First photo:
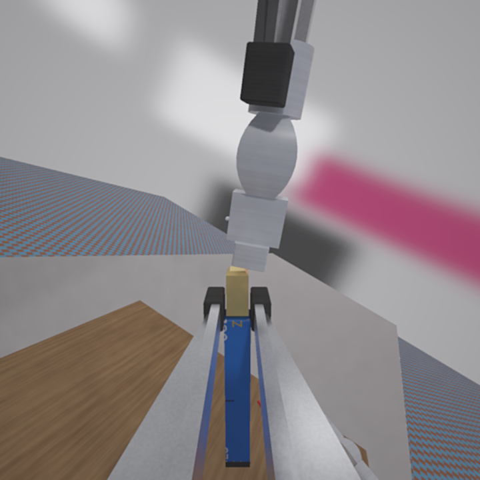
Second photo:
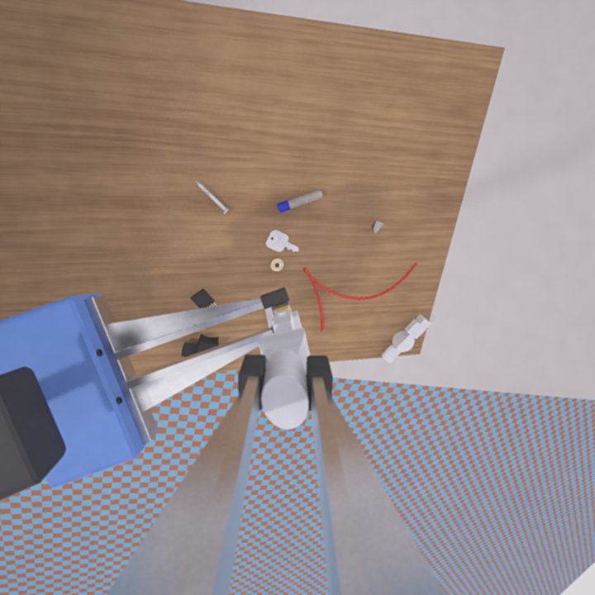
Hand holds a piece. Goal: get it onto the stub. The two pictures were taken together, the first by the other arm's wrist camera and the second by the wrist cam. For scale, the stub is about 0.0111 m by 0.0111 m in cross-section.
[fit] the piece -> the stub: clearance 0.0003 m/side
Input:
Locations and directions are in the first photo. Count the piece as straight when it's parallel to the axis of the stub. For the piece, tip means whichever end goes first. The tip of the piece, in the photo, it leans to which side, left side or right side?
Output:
left
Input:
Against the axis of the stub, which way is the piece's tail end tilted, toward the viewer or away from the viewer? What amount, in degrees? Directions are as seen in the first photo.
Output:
toward, 8°
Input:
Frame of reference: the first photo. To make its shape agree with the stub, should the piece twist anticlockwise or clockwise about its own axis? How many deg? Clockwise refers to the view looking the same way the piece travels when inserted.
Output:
anticlockwise, 7°
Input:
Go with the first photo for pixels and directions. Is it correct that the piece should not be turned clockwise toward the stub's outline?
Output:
Yes
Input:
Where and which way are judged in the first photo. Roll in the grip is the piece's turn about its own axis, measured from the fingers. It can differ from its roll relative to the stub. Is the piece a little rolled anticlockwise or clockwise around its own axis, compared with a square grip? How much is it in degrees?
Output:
anticlockwise, 13°
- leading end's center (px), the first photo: (249, 262)
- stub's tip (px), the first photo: (237, 268)
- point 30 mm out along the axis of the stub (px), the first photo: (237, 209)
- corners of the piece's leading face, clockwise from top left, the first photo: (235, 254), (266, 259), (264, 272), (231, 266)
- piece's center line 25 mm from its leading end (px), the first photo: (257, 214)
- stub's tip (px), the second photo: (284, 315)
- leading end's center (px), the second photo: (287, 324)
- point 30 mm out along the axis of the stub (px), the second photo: (287, 321)
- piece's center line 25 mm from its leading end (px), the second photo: (287, 338)
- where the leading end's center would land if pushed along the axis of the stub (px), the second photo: (287, 324)
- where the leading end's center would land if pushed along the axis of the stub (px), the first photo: (249, 268)
